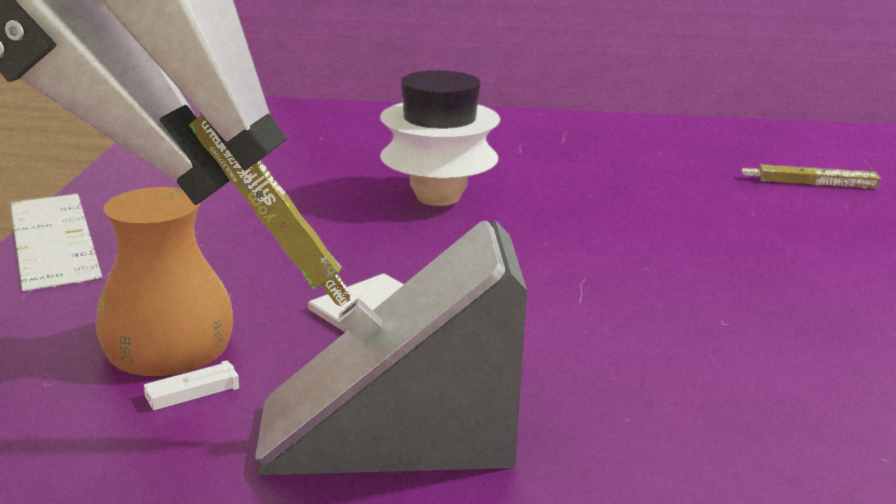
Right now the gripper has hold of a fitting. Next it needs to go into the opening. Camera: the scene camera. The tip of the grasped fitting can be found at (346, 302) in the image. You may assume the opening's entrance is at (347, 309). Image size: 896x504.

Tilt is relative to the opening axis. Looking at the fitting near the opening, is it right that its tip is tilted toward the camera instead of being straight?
Yes
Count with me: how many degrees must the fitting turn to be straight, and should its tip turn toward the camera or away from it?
9 degrees, away from the camera.
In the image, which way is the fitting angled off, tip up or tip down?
Tip down
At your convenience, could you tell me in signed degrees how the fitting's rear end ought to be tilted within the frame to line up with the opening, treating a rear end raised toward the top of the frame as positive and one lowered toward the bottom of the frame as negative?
-10°
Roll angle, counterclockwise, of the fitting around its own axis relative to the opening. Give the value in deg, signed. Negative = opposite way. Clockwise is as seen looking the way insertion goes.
-1
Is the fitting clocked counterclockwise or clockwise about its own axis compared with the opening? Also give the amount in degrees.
1° clockwise
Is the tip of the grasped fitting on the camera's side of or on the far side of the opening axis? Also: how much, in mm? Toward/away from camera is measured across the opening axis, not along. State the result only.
2.8 mm to the far side
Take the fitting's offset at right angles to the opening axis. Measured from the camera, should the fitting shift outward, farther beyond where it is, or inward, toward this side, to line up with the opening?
Inward
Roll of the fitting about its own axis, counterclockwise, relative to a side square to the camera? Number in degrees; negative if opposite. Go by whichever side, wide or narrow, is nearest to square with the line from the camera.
-20
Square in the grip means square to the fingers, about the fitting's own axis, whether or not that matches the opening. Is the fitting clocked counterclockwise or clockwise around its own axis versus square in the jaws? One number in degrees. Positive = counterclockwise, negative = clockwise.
9
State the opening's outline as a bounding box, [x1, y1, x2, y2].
[341, 301, 354, 316]
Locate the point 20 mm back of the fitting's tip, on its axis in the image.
(305, 249)
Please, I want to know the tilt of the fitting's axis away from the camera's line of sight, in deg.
80
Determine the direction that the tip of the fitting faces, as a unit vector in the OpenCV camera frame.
[0.57, 0.79, 0.20]
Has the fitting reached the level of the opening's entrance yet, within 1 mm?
Yes
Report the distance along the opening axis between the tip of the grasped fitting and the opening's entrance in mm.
0.8 mm
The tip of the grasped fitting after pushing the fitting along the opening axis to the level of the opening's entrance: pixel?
(348, 304)
